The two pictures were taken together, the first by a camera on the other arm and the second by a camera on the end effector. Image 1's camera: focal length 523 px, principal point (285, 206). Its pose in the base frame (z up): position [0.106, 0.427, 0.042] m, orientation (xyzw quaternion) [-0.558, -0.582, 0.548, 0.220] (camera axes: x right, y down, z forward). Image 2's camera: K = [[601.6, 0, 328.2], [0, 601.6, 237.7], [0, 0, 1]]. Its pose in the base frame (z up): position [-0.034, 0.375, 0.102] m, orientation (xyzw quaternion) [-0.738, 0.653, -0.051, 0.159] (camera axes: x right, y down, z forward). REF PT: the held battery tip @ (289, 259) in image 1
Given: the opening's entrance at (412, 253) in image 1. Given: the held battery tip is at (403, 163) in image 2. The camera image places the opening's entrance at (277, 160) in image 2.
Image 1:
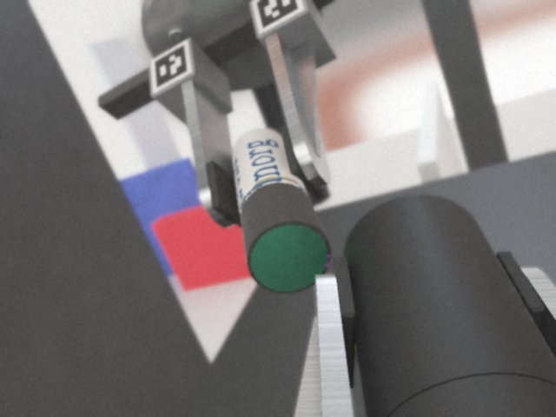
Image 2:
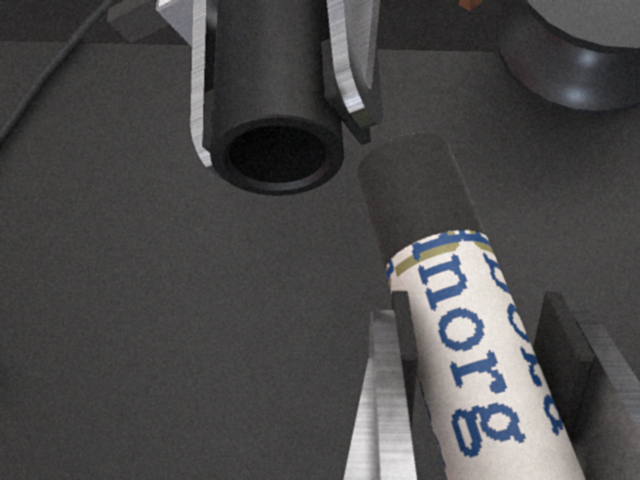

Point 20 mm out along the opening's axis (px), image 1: (394, 202)
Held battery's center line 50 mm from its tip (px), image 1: (265, 172)
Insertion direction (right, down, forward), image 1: [-0.01, 0.51, -0.86]
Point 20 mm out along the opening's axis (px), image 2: (279, 247)
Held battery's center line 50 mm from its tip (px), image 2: (497, 430)
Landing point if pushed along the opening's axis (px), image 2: (399, 135)
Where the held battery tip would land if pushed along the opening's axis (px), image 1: (289, 278)

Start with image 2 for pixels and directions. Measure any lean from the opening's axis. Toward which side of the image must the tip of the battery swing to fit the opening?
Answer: Right

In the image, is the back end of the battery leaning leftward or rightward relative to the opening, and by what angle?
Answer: Rightward, 10°

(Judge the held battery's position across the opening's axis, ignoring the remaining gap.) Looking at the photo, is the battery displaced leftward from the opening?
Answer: No

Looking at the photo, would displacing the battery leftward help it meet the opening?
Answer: Yes

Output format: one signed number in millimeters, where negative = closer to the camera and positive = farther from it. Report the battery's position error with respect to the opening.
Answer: -4.8

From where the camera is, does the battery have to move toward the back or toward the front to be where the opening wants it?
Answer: back
